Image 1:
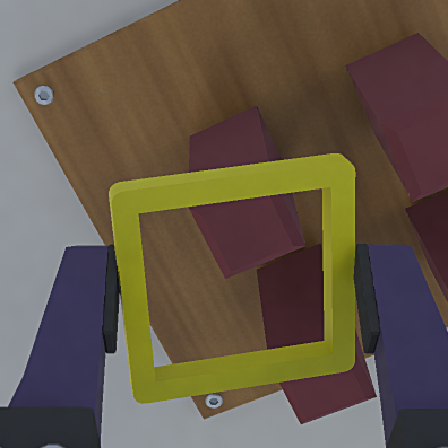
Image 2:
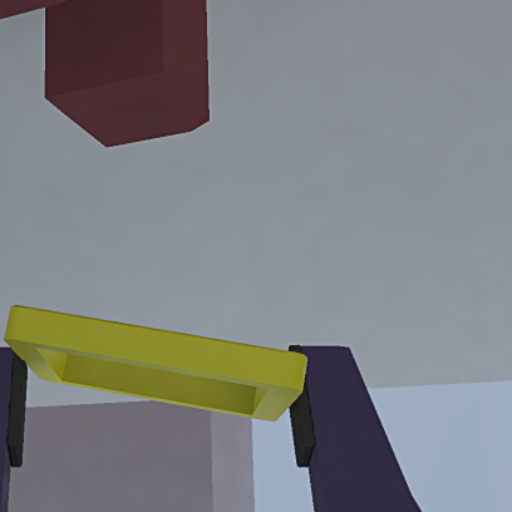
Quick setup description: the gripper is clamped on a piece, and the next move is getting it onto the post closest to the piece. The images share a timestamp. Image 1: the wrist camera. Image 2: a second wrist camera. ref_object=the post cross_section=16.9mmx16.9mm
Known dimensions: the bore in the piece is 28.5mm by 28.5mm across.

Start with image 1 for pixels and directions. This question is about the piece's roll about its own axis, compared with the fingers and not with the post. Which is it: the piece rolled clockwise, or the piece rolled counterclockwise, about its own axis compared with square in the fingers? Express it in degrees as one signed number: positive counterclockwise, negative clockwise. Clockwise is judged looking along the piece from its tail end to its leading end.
4
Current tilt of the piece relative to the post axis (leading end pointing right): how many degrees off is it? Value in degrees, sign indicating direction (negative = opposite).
-11
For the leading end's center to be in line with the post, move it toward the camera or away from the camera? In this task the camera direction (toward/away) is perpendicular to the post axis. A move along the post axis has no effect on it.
Away
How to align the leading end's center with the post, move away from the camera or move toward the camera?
Away
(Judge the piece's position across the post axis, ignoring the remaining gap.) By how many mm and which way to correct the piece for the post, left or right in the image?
3.1 mm right
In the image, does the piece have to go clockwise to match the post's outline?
No.
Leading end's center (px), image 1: (234, 275)
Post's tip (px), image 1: (248, 231)
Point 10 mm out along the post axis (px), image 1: (250, 254)
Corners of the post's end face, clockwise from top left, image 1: (202, 216), (265, 188), (293, 245), (230, 271)
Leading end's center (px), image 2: (158, 353)
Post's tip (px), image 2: (129, 123)
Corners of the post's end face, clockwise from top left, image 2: (64, 114), (155, 95), (191, 131), (106, 147)
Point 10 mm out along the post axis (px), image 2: (129, 193)
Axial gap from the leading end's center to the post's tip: 30.5 mm
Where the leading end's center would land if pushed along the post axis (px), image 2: (155, 141)
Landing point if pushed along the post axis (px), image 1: (227, 200)
